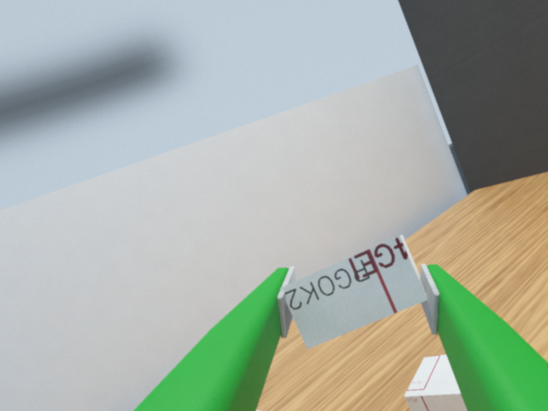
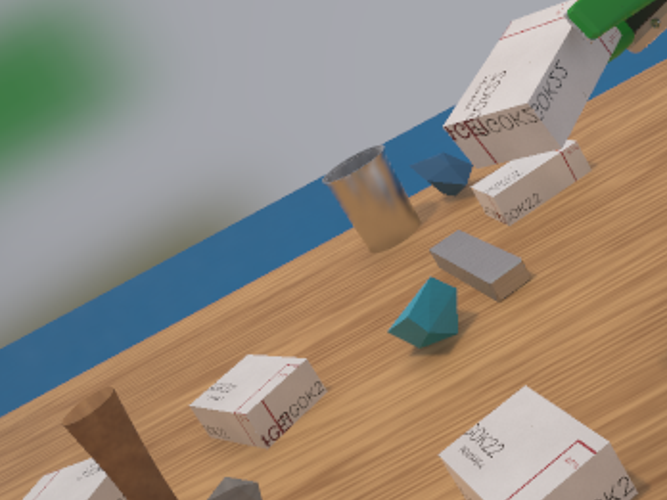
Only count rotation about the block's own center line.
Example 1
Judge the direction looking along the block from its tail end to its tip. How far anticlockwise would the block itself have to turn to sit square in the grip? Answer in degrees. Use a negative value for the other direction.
-23
